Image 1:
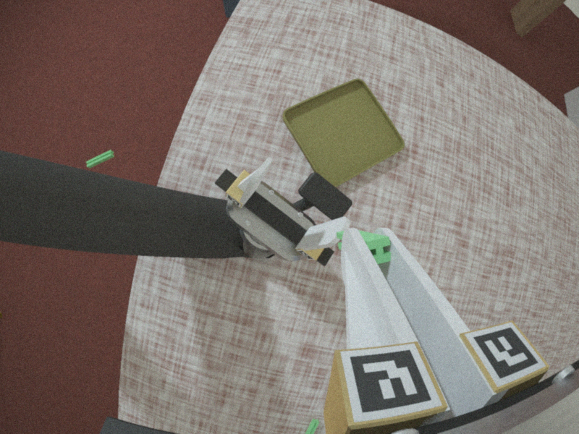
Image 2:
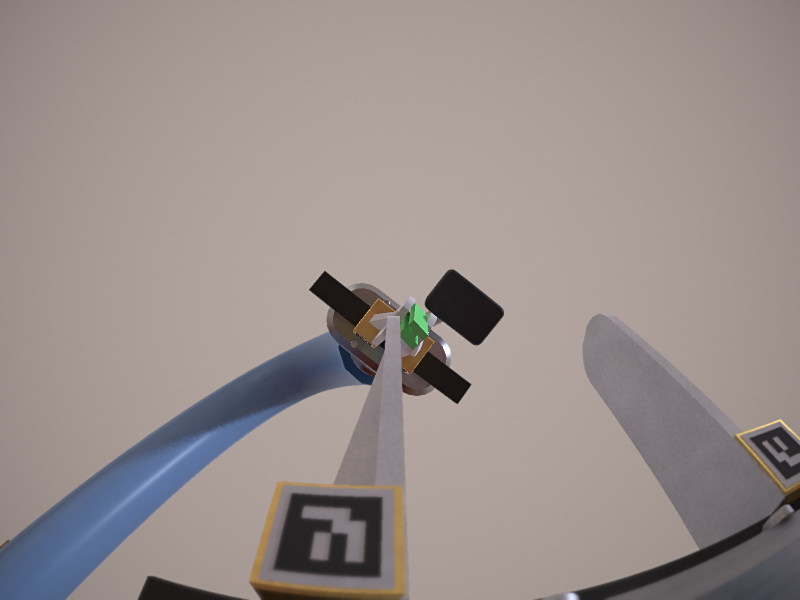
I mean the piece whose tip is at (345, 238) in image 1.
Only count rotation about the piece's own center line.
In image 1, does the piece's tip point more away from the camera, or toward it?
away
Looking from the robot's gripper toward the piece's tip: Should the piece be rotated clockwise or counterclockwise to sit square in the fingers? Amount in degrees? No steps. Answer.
clockwise, 10°
